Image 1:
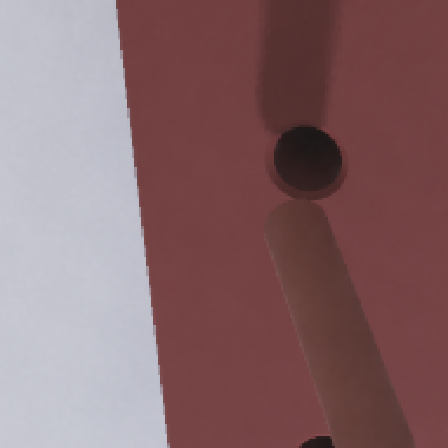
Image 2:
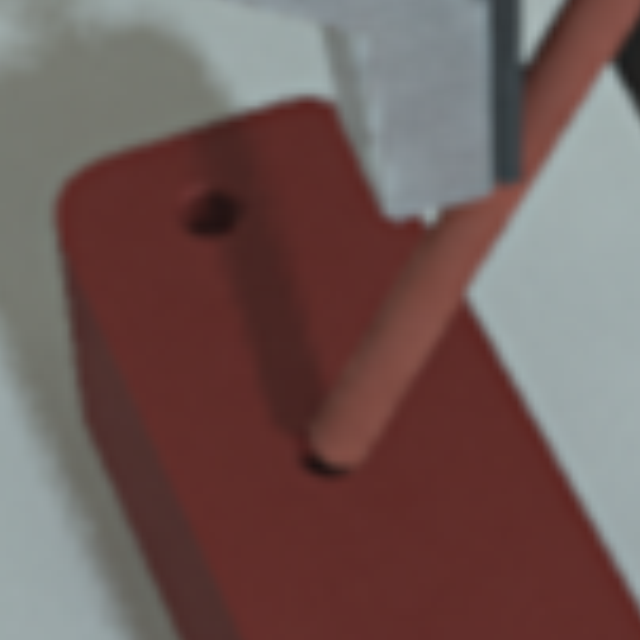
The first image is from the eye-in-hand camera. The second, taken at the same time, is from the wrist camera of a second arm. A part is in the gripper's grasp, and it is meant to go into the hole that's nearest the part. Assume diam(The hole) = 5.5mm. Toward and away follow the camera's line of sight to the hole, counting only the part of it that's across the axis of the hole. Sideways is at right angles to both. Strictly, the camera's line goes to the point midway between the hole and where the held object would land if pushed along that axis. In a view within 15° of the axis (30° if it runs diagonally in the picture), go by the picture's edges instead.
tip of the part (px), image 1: (296, 227)
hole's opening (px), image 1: (306, 161)
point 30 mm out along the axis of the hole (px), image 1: (246, 336)
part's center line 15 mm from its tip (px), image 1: (336, 338)
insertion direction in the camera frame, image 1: [0.03, -0.54, 0.84]
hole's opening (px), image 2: (328, 445)
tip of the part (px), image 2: (338, 440)
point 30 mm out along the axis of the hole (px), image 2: (319, 222)
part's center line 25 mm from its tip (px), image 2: (442, 268)
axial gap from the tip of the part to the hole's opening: 5.3 mm
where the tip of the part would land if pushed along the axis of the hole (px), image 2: (340, 476)
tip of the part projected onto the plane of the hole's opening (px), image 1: (305, 201)

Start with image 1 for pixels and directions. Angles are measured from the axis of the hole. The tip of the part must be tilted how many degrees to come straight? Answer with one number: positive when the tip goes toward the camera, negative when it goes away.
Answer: -2°

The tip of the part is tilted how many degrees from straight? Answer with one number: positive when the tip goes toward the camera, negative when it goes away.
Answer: +2°

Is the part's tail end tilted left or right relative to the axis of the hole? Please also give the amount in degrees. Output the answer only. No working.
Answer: 20 degrees right

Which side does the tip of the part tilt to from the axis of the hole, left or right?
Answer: left

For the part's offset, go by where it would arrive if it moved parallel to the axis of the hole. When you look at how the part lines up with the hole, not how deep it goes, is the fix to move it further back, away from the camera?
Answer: No

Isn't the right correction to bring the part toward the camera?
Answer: Yes

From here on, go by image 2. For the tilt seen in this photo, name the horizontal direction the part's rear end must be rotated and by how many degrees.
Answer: Left, 20°

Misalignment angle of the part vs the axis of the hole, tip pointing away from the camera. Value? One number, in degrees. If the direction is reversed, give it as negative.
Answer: 2

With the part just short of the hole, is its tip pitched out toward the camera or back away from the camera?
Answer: Back away from the camera
